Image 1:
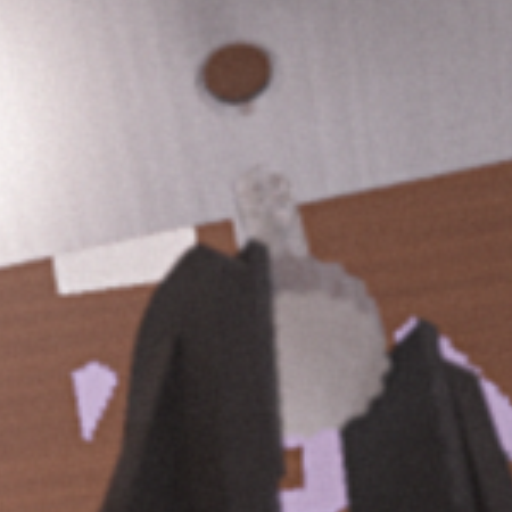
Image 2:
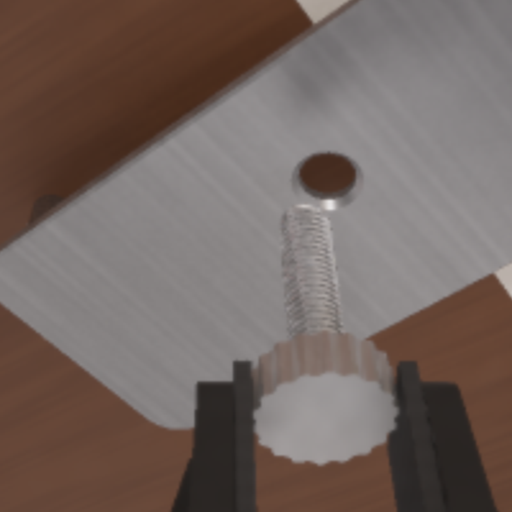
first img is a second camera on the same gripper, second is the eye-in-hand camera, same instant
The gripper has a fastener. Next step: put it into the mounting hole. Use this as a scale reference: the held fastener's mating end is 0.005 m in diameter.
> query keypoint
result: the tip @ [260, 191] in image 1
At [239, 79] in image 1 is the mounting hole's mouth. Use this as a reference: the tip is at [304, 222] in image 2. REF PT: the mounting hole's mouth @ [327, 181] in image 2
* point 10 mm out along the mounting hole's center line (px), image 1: [257, 143]
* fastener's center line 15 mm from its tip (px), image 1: [282, 294]
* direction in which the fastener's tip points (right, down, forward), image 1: [-0.05, -0.51, 0.86]
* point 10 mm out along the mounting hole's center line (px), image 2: [326, 244]
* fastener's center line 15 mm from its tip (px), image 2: [316, 339]
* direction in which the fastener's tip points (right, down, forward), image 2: [-0.02, -0.74, 0.68]
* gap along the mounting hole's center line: 10.9 mm
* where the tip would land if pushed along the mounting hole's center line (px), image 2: [307, 154]
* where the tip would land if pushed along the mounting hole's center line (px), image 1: [240, 119]
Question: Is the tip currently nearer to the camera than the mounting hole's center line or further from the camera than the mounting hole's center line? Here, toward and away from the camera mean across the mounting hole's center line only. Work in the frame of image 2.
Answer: nearer
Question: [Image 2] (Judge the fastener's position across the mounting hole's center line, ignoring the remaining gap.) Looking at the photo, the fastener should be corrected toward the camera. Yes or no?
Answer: No
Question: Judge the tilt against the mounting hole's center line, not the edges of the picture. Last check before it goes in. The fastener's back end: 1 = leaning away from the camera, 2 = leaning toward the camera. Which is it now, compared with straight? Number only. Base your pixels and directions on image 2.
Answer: 1
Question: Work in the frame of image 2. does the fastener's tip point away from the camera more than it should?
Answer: no
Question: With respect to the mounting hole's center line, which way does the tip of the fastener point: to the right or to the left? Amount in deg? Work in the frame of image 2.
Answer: 5° left
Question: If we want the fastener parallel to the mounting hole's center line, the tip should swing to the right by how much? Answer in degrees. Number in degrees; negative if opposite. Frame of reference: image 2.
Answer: +5
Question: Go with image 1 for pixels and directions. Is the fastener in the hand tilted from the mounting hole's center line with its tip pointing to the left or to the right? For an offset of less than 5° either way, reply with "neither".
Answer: neither
